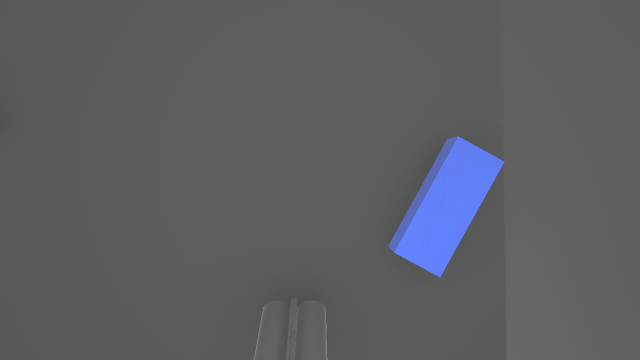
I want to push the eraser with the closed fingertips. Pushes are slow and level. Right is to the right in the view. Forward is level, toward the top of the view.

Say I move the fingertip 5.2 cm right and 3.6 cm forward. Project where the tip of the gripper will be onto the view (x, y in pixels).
(410, 232)

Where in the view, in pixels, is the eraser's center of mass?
(443, 205)

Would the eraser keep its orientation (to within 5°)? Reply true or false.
true
